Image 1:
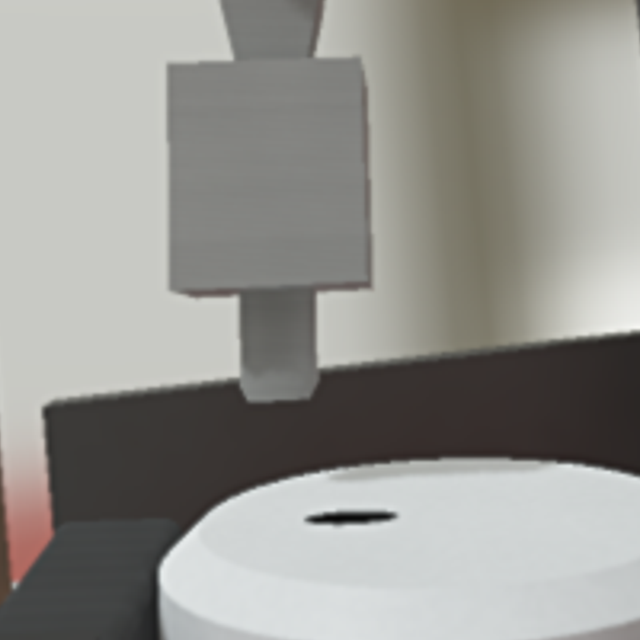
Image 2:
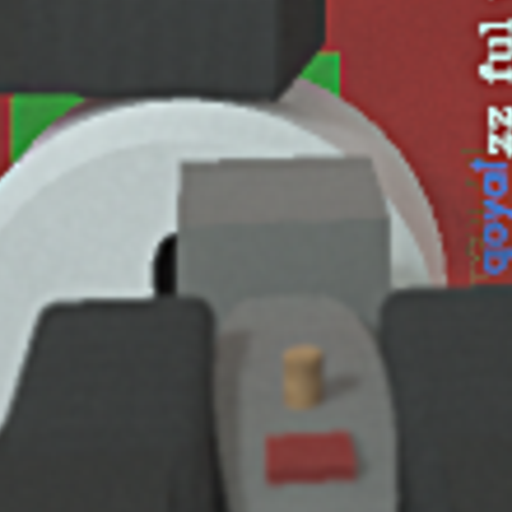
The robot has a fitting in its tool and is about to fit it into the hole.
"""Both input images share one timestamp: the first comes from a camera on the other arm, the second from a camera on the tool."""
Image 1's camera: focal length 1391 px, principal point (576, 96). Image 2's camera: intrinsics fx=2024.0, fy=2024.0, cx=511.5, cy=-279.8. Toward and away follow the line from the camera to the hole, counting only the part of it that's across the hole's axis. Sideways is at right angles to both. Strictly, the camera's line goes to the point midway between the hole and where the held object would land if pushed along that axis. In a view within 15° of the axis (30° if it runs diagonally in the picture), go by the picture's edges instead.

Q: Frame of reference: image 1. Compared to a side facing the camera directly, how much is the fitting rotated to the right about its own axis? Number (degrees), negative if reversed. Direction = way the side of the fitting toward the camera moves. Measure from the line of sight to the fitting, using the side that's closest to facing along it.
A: -6
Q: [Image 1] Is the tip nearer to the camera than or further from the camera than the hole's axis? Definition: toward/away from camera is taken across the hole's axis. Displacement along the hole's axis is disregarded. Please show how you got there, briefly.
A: Image 1: tip at (279, 400), hole at (351, 517)
Image 2: tip at (272, 228), hole at (178, 274)
Let g be the gap along the axis, d the offset away from image 1's camera, and s the offset to the right in image 1
s ≈ -5.0 mm
In image 1 it looks 8.5 mm out along the axis: 0.97 g + 0.25 d + 0.01 s = 8.5
In image 2 it looks 4.4 mm across the axis (right is positive): 0.86 d + 0.51 s = 4.4
Solving: g = 6.7 mm, d = 8.1 mm
Answer: Further
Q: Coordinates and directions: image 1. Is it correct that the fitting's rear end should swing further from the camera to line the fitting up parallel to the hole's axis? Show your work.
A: If it were straight, the fitting would be seen about 80° from end-on
It's seen about 89° from end-on
Its rear end leans 89 - 80 = 9° further from the camera, so its tip points nearer to the camera
Answer: No
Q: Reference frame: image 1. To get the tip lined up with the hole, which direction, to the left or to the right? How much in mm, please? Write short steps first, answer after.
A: Tip at (279, 400), hole at (351, 517)
Gap along the axis ≈ 6.7 mm
Pushed straight in, it lands at (279, 492)
Its miss has a component of 72.0 px to the left
Scale that way ≈ 14.53 px/mm
Offset = 72.0 / 14.53 = 5.0 mm
Answer: Right, 5.0 mm
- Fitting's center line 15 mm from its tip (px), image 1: (275, 195)
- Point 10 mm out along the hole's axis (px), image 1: (351, 368)
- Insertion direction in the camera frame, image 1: [0.01, 1.00, -0.04]
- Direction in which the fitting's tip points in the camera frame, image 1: [0.06, 0.98, -0.18]
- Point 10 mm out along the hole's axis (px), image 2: (154, 322)
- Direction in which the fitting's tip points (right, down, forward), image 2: [-0.15, -0.02, 0.99]
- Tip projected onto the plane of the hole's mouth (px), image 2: (282, 200)
